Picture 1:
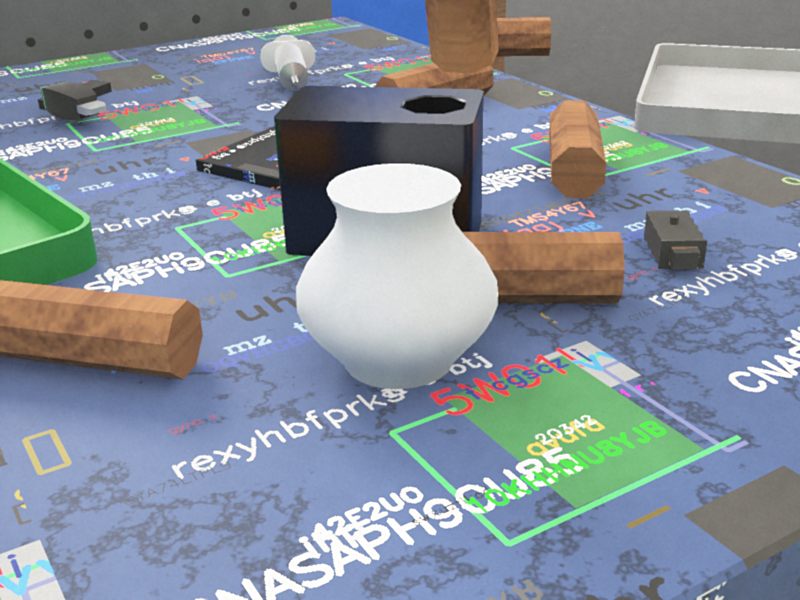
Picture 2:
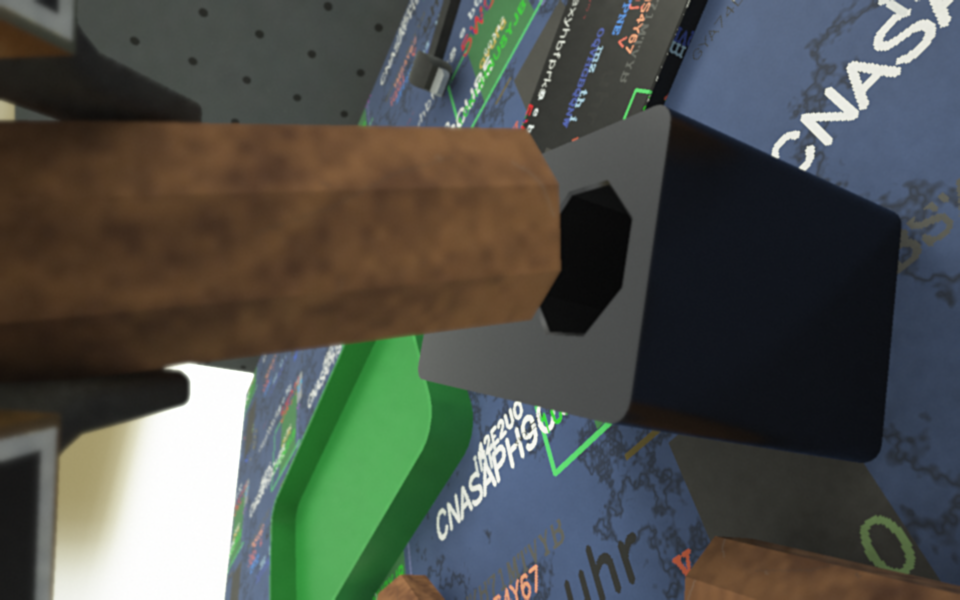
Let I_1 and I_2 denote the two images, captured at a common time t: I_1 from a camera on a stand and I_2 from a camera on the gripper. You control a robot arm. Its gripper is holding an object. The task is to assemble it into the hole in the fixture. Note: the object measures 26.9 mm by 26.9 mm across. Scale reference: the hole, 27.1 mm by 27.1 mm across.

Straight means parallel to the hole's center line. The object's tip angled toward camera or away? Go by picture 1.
away
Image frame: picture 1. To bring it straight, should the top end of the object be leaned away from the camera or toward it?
Lean it 17 degrees away from the camera.
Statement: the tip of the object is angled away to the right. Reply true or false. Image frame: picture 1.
true
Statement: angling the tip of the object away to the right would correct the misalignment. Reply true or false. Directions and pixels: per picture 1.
false
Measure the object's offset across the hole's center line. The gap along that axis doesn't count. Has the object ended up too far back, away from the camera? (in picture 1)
No
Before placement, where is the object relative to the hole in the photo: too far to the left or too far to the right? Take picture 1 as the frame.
It's too far to the right.
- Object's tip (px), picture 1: (464, 55)
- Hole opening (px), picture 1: (433, 104)
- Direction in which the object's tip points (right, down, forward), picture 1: [0.11, 0.70, 0.71]
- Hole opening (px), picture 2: (575, 259)
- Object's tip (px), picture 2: (510, 225)
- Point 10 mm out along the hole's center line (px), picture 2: (530, 246)
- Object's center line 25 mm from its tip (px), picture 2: (343, 235)
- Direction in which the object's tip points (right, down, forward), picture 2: [0.90, -0.09, 0.42]
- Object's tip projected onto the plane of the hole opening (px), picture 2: (624, 260)
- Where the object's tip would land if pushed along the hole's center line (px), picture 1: (464, 105)
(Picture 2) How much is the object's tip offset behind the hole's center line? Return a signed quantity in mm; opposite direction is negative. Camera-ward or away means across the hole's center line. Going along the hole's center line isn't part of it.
-13
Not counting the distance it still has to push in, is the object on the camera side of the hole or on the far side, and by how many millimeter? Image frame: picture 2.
On the camera side, 13 mm.
